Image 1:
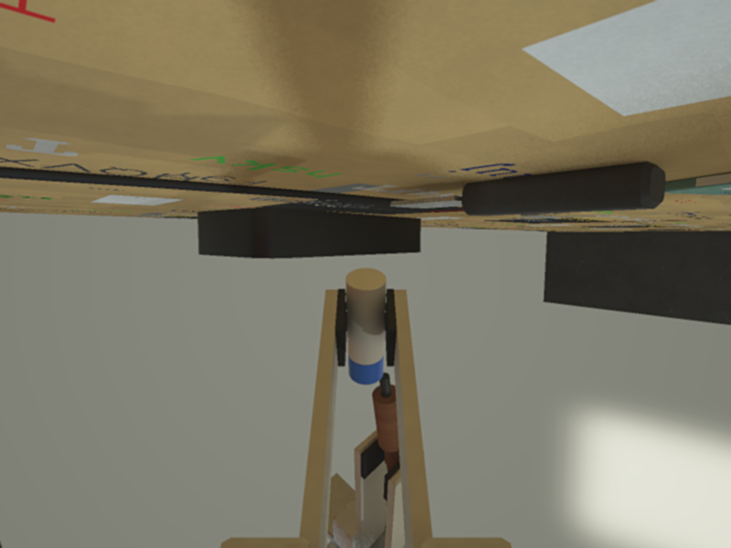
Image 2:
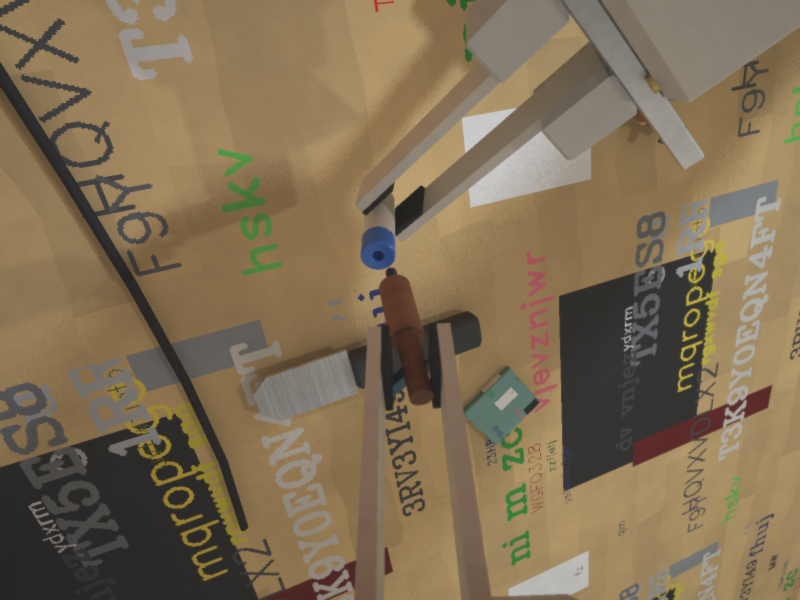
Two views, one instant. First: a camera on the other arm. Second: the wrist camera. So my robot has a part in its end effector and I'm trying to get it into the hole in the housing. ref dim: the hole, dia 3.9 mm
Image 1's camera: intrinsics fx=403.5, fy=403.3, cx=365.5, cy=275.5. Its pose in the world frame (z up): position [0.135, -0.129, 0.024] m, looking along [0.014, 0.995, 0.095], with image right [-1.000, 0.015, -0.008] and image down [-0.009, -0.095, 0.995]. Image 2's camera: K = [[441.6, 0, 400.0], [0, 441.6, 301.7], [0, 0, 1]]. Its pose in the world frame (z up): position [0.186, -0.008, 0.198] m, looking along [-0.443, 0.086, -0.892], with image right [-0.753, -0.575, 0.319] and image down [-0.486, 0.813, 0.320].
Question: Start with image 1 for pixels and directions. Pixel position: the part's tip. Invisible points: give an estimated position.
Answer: (384, 375)
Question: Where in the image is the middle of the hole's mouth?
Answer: (365, 372)
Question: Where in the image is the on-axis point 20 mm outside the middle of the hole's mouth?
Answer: (365, 413)
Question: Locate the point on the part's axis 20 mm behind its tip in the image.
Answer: (389, 420)
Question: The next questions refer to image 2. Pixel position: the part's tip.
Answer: (390, 271)
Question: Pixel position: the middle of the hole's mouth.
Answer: (378, 256)
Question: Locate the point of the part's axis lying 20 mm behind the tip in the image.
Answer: (401, 313)
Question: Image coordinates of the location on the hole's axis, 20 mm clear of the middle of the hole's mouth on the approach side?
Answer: (376, 297)
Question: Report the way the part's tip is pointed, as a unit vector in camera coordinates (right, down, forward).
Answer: [-0.16, -0.65, 0.74]
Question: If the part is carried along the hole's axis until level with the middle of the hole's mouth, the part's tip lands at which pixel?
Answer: (390, 267)
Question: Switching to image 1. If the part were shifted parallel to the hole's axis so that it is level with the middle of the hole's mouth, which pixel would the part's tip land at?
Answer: (384, 371)
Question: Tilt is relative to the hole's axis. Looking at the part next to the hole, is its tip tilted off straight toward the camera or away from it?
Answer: Its tip is tilted off away from the camera.
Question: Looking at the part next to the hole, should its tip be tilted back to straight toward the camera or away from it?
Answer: Its tip should be tilted back toward the camera.
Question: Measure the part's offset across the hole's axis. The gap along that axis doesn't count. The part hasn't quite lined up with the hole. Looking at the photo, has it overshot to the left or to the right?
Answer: It has overshot to the right.
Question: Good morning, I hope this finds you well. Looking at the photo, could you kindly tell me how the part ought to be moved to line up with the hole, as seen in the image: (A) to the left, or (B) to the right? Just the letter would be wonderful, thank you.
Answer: A
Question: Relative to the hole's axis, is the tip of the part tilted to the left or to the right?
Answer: Left
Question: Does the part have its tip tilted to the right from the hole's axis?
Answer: No
